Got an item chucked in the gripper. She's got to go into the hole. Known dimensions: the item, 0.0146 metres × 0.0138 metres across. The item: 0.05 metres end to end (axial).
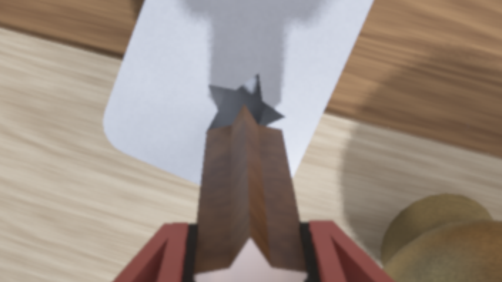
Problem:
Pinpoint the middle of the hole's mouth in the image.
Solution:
[241, 112]
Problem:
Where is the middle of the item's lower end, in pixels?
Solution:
[244, 141]
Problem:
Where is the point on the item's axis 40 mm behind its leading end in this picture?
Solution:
[248, 248]
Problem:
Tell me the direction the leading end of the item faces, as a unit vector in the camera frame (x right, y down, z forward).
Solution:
[0.00, -0.28, 0.96]
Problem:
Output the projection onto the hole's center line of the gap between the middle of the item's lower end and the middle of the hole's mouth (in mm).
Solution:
7 mm
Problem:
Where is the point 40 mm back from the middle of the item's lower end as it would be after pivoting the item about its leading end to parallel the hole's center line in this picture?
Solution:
[219, 235]
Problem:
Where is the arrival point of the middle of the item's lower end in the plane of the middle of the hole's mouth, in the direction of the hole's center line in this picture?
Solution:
[247, 129]
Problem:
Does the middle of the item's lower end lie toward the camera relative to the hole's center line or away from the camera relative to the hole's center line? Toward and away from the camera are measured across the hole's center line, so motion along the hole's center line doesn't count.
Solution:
away
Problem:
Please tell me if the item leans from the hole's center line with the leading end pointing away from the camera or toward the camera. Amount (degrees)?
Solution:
toward, 1°
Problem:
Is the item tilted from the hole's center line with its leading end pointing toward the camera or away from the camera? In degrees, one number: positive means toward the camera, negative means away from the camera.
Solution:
1
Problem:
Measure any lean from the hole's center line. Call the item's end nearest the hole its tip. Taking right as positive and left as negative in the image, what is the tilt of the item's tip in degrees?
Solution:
-6°
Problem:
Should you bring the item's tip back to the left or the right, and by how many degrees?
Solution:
The right, 6°
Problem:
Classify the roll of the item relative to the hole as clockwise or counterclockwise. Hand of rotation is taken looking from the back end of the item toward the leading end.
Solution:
counterclockwise
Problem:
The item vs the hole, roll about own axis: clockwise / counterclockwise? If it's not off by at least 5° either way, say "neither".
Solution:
counterclockwise
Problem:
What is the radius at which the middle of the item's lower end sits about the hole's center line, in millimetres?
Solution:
4 mm
